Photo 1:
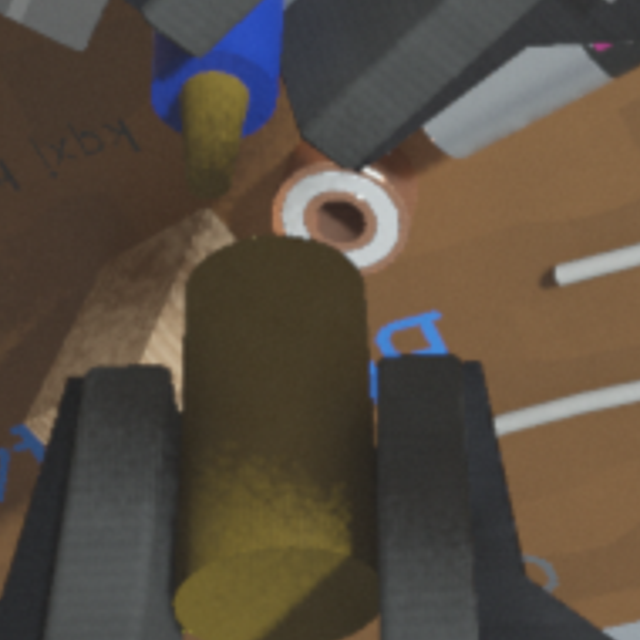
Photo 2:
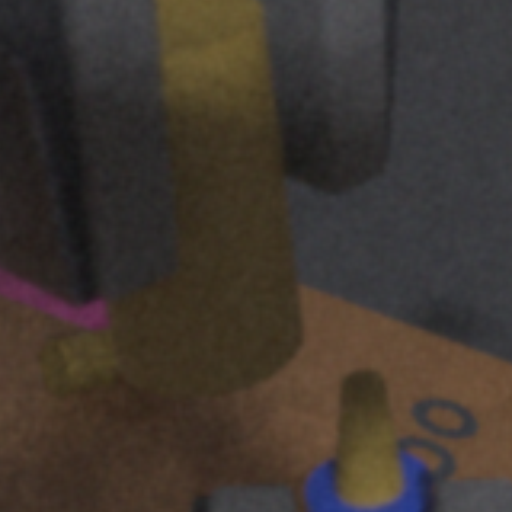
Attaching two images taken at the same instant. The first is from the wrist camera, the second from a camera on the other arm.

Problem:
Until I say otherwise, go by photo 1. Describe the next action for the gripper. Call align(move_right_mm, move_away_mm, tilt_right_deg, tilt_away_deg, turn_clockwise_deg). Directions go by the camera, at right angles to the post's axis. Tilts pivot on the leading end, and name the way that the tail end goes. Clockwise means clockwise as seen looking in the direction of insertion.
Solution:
align(-5.7, -12.1, -2, -1, 0)
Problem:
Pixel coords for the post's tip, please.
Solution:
(208, 184)
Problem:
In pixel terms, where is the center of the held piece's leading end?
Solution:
(275, 290)
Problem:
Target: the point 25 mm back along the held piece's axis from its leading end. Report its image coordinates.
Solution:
(280, 560)
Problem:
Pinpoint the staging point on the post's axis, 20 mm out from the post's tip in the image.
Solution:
(195, 391)
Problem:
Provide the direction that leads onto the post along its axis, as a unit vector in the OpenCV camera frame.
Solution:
[-0.07, -0.67, 0.74]
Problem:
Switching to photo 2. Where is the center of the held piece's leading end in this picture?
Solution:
(212, 348)
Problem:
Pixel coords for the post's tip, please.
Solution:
(362, 381)
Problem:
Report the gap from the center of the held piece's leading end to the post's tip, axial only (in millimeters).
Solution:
0.4 mm
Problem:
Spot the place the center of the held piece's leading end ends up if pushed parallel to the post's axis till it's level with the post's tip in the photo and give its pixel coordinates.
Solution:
(212, 352)
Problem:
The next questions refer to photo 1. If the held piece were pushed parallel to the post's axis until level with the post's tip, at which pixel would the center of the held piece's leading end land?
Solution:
(275, 286)
